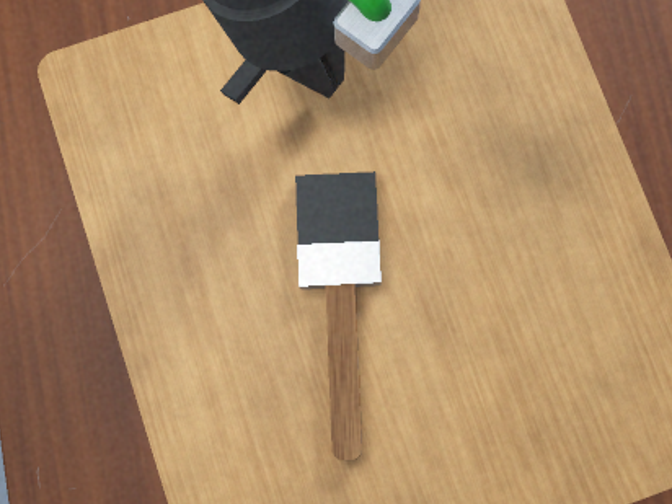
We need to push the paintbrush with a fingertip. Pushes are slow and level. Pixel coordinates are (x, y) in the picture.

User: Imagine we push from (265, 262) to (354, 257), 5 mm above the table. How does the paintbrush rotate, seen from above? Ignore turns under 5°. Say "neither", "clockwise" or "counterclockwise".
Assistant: clockwise
